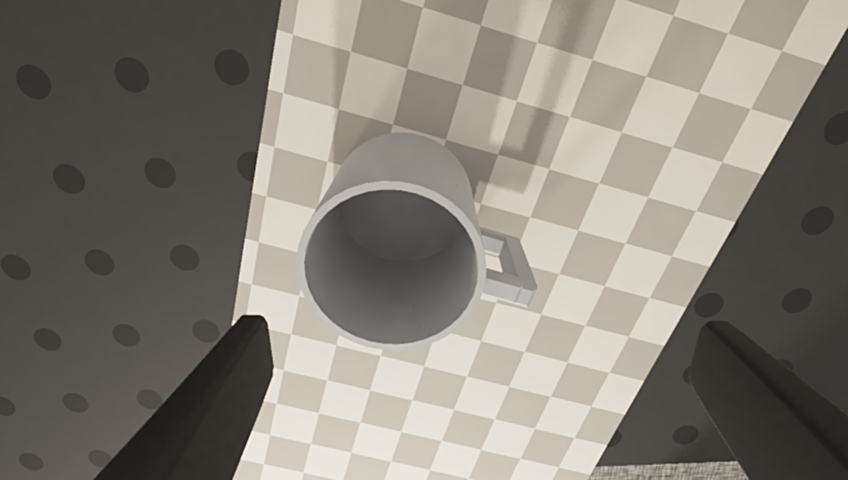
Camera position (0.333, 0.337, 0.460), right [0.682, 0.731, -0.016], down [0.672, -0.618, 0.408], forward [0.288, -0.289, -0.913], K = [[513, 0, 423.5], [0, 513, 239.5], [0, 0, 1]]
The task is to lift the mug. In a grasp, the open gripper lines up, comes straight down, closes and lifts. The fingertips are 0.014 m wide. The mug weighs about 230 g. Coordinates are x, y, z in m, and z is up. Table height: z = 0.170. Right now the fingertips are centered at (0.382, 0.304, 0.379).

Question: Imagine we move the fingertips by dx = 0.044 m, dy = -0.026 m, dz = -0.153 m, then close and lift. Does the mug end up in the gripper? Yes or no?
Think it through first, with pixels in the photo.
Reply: Open fingertips: (393, 246) and (553, 248)
Their height above the table: 0.057 m
Way in: clear.
The fingers overlap it by 0.034 m from their tips.
Width at the pads: 0.006 m
Once gripped, the pads press on it about 5° from head-on.
Weight: about 230 g
Center of mass: (409, 229), 0.035 m horizontally from the middle of where it's gripped
The pads can hold that.
Answer: Yes
